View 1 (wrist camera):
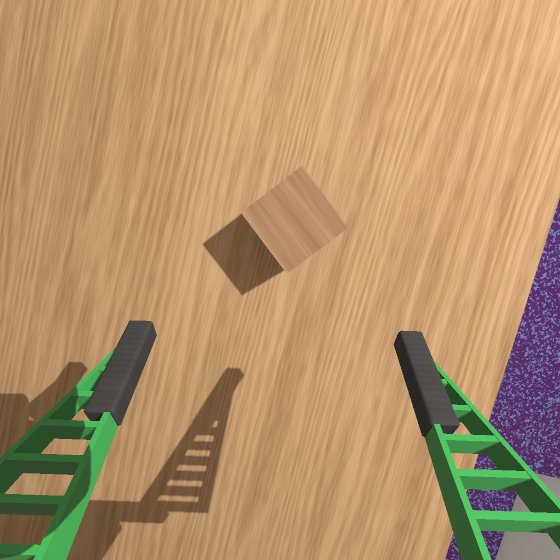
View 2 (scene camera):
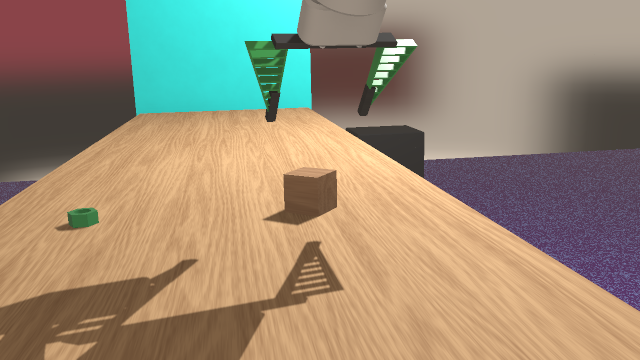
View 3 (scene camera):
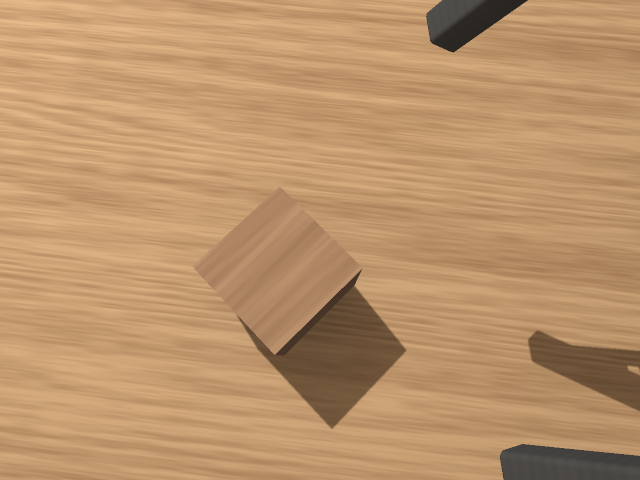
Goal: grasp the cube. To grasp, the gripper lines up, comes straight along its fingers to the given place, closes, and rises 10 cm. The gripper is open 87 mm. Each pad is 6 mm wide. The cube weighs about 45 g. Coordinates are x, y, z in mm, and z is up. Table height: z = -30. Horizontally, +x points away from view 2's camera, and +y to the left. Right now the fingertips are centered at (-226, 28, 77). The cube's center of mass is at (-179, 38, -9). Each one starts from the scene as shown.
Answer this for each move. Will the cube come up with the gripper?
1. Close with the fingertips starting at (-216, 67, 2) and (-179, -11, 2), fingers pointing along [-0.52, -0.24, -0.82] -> No
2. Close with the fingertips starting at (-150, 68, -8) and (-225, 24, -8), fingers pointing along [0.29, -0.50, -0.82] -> No
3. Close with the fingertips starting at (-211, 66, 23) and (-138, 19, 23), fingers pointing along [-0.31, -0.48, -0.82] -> No
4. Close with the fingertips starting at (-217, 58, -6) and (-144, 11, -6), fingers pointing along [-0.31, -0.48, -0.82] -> Yes
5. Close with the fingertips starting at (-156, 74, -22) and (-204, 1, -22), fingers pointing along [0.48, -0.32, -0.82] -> Yes
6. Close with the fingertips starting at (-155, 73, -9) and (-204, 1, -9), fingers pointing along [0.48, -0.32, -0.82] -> Yes
